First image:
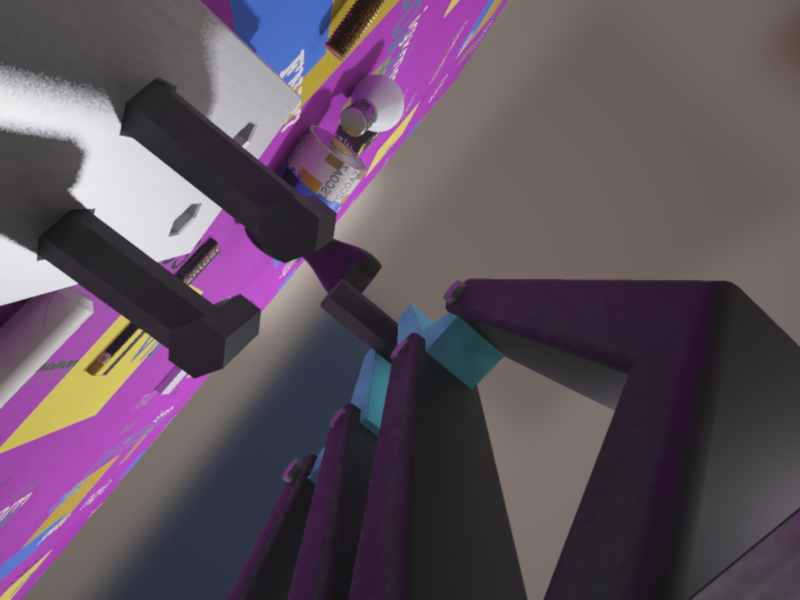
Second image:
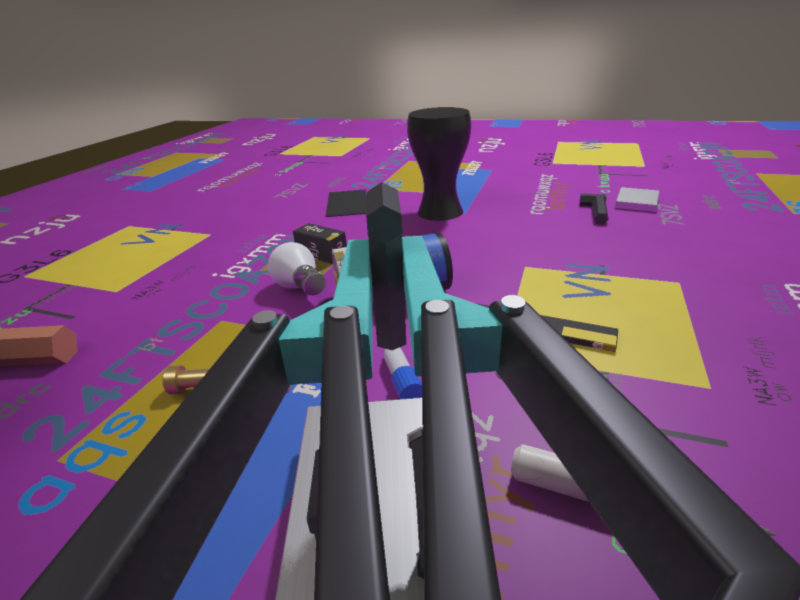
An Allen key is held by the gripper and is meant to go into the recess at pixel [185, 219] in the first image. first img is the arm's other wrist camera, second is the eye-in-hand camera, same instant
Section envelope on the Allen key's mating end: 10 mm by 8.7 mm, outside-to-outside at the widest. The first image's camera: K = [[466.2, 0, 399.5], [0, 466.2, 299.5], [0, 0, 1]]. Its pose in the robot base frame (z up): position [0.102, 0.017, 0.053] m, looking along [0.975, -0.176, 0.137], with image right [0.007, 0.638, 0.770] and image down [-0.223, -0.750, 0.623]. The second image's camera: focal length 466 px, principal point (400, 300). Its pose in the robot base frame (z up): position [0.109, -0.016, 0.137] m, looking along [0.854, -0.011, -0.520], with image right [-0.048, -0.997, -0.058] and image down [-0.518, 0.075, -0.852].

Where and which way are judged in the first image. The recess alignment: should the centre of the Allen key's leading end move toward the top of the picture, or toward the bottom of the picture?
Down

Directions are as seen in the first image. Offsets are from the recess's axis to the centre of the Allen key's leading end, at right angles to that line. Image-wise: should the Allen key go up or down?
Down

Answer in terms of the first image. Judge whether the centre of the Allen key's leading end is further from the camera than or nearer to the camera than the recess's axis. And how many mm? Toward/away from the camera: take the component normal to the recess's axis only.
1.6 mm further

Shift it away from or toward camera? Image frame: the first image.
Toward

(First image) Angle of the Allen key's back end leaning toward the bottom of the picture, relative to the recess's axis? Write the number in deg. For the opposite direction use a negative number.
+1
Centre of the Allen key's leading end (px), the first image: (330, 291)
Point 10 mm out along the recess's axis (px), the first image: (218, 245)
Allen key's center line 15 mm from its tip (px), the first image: (374, 327)
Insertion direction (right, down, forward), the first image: [-0.77, -0.62, -0.14]
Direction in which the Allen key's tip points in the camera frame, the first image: [-0.76, -0.64, -0.14]
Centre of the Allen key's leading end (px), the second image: (391, 342)
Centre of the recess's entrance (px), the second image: (422, 439)
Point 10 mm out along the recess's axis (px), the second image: (421, 418)
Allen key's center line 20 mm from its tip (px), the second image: (388, 283)
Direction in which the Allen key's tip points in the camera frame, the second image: [0.04, 0.85, 0.52]
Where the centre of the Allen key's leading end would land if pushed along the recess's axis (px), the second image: (399, 432)
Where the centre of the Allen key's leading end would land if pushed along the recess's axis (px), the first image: (209, 195)
